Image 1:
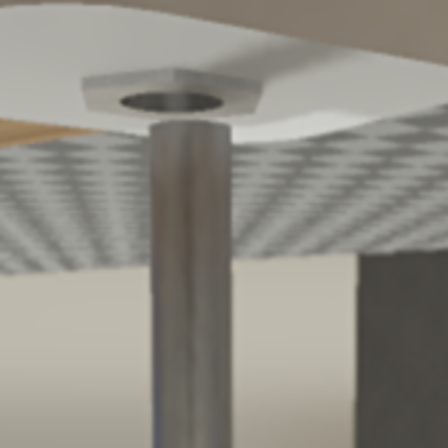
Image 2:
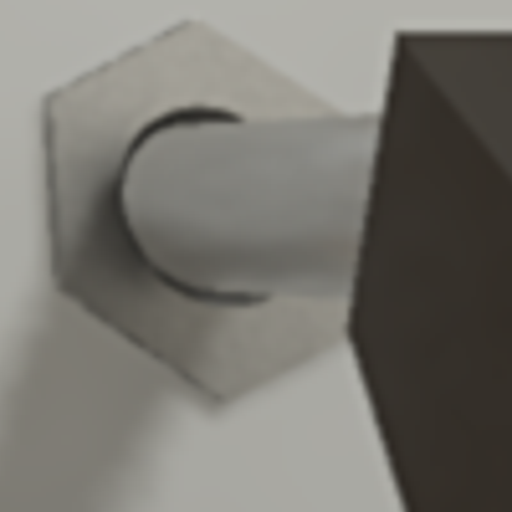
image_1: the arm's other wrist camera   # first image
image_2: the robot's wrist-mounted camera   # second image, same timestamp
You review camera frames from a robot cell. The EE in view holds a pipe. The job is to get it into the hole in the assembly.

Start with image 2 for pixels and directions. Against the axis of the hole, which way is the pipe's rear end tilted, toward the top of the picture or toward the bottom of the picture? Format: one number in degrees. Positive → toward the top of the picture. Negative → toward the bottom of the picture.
0

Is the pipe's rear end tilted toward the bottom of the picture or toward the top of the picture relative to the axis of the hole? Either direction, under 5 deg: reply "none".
none

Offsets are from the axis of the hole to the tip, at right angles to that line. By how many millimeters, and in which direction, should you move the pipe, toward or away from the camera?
1.7 mm away from the camera

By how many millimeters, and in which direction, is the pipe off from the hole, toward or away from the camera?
1.7 mm toward the camera

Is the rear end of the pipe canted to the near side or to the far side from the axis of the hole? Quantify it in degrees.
0 deg

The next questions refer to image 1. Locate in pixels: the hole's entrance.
[171, 102]

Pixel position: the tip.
[190, 127]

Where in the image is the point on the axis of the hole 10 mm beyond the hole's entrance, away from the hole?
[172, 210]

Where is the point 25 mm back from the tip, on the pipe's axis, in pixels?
[192, 391]

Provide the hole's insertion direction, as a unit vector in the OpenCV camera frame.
[0.00, -0.99, -0.13]

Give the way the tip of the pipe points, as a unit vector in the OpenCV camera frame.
[0.00, -0.99, -0.14]

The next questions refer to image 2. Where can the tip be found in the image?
[201, 206]

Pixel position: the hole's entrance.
[214, 205]

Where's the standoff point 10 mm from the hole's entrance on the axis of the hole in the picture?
[312, 207]

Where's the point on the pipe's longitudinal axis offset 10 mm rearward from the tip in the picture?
[299, 207]

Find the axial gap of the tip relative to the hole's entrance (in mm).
2.3 mm

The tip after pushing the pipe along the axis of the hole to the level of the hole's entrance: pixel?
[181, 206]

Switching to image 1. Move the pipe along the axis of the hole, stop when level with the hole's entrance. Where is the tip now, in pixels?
[190, 102]
